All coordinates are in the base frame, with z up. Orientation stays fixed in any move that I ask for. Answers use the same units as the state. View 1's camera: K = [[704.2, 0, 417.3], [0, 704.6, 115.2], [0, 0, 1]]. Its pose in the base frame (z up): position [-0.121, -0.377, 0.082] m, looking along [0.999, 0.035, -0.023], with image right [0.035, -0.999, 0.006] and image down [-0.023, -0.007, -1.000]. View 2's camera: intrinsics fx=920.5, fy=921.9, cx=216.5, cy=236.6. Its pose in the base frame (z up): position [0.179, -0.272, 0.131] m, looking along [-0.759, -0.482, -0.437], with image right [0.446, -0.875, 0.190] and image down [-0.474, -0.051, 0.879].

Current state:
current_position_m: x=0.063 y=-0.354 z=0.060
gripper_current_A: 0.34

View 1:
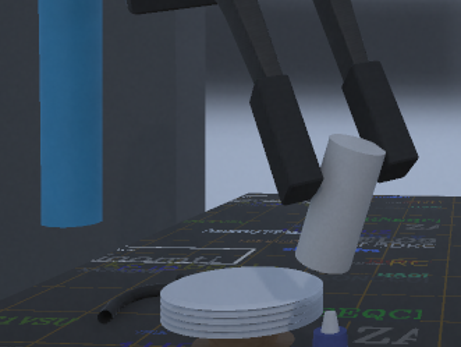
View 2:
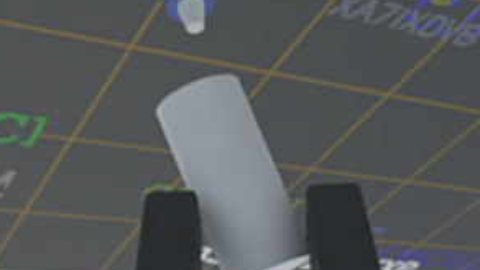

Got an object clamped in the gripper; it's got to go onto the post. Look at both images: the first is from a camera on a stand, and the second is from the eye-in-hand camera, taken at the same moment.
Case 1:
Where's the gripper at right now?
x=0.063 y=-0.354 z=0.060

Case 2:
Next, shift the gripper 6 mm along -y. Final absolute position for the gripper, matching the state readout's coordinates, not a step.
x=0.063 y=-0.360 z=0.060
